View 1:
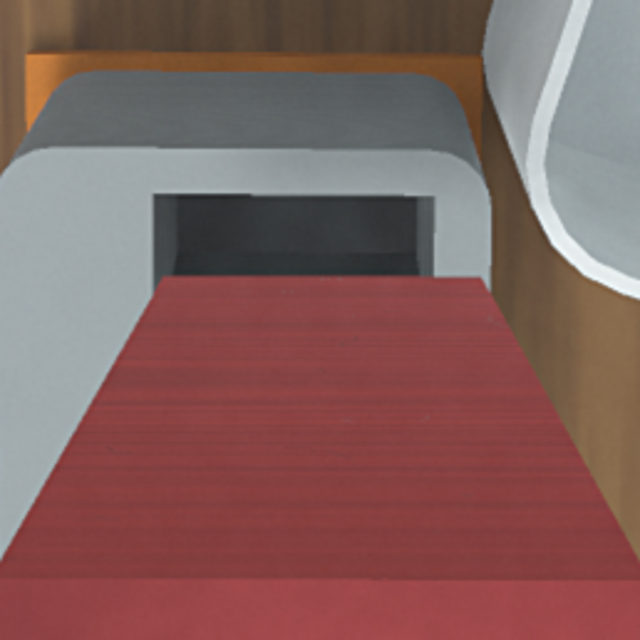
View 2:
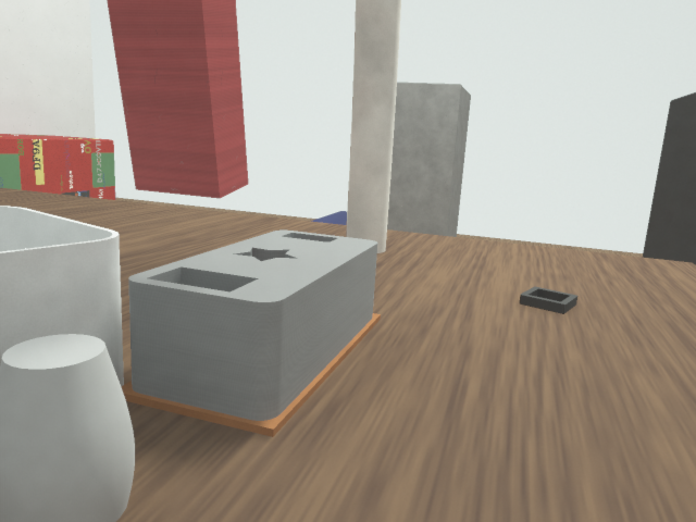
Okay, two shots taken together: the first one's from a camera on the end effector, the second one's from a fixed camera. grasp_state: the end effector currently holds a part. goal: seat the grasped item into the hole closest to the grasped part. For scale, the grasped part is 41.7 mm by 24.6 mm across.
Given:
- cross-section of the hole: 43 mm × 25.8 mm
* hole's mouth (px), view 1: [293, 276]
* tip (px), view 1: [322, 370]
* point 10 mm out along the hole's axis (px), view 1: [292, 298]
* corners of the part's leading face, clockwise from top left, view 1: [163, 276], [481, 276], [481, 465], [162, 465]
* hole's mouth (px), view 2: [203, 278]
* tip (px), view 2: [193, 186]
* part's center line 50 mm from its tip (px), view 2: [180, 67]
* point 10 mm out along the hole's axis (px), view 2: [203, 257]
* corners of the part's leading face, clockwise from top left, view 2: [135, 189], [170, 176], [248, 184], [219, 198]
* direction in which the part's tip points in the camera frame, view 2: [-0.01, 0.92, 0.38]
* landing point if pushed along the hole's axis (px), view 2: [193, 277]
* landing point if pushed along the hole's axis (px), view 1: [322, 268]

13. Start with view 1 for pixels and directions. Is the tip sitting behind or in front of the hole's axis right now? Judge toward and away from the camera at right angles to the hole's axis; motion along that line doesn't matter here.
in front

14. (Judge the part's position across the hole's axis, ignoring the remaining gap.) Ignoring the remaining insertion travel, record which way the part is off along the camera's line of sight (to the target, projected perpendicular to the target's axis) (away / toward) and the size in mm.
Toward, 1 mm

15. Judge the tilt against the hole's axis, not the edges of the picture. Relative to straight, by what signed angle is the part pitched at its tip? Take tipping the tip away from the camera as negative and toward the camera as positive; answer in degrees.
-10°

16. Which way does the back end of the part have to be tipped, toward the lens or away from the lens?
Away from the lens

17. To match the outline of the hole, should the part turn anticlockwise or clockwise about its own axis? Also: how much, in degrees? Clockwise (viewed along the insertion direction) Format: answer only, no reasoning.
0 deg

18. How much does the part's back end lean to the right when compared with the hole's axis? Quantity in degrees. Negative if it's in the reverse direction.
0

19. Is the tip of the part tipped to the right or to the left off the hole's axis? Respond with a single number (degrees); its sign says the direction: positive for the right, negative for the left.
0

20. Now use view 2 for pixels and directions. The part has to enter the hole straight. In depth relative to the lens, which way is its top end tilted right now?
Toward the lens

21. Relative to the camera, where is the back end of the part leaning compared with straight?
Toward the camera
